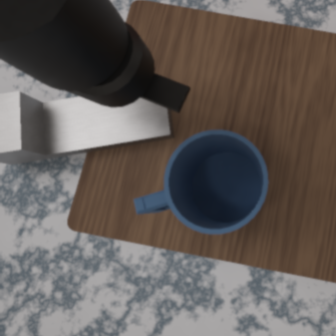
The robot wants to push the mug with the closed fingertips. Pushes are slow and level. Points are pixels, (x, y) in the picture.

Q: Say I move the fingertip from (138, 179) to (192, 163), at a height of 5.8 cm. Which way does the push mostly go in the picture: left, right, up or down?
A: right

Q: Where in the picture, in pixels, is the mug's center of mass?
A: (216, 186)

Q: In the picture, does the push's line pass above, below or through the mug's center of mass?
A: Above it

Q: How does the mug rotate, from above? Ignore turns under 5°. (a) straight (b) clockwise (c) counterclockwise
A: b
